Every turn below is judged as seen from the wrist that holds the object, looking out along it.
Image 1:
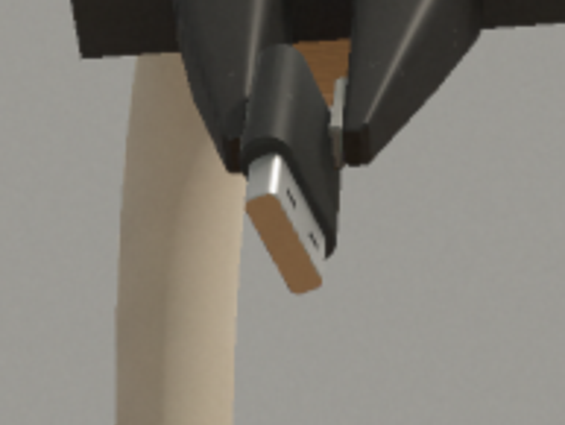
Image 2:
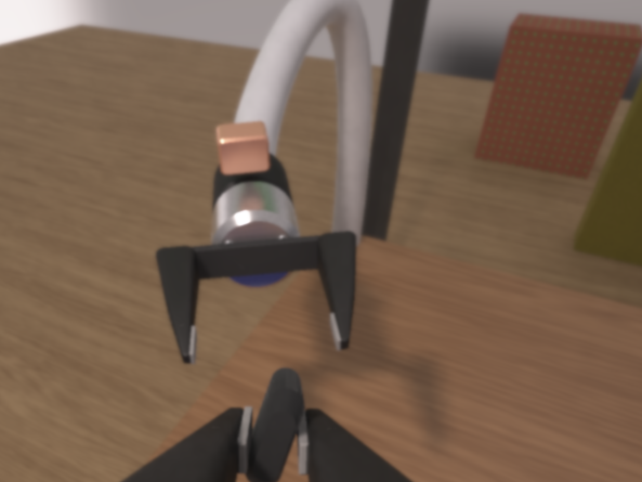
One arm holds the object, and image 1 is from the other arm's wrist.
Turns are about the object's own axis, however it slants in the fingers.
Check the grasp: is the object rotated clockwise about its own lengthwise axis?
yes
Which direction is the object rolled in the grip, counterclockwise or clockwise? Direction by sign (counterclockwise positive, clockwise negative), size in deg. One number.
-19.3
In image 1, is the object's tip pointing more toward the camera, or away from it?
toward
